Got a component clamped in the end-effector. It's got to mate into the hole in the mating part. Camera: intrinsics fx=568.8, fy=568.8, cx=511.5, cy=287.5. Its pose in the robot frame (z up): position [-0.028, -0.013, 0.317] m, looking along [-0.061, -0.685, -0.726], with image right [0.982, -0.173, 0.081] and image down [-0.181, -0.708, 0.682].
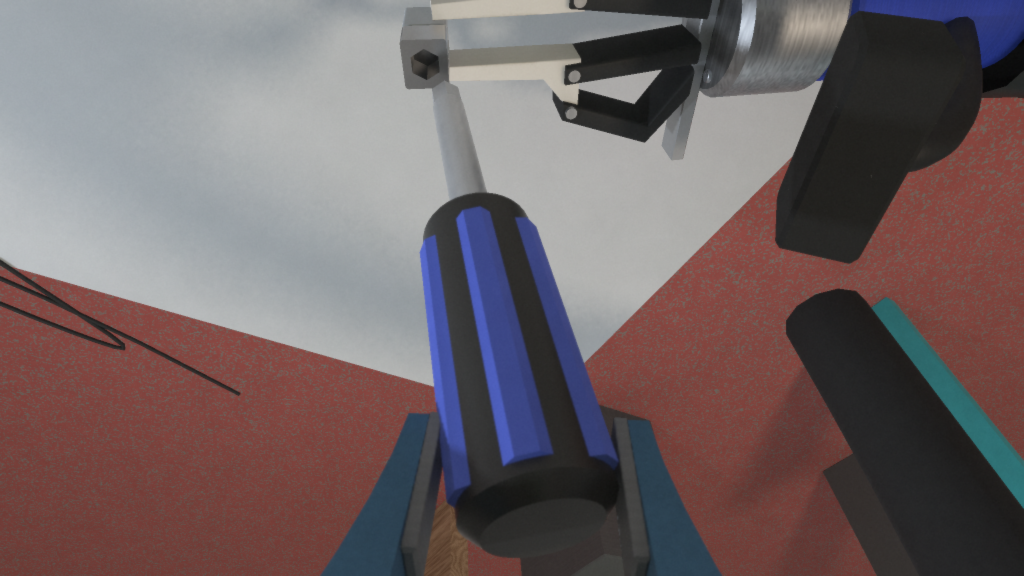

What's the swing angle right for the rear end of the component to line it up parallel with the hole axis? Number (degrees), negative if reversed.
-6
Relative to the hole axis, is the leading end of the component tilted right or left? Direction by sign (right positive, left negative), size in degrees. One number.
-6
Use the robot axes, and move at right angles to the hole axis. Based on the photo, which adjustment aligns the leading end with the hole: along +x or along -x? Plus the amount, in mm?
-x, 5.3 mm
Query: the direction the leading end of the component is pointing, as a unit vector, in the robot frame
[-0.10, 0.04, -0.99]
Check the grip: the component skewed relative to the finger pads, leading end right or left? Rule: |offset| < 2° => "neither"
Left
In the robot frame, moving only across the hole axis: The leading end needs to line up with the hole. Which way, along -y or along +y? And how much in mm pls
+y, 5.9 mm
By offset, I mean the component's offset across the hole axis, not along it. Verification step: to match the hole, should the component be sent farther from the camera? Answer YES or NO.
NO
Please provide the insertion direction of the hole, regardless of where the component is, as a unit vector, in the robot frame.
[0.00, 0.01, -1.00]
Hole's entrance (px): (425, 64)
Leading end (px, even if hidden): (445, 94)
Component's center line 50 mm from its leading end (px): (464, 180)
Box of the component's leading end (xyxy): [433, 82, 456, 105]
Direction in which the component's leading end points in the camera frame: [-0.18, -0.69, 0.70]
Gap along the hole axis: 11.9 mm
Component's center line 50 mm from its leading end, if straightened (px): (444, 180)
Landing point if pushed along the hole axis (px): (445, 78)
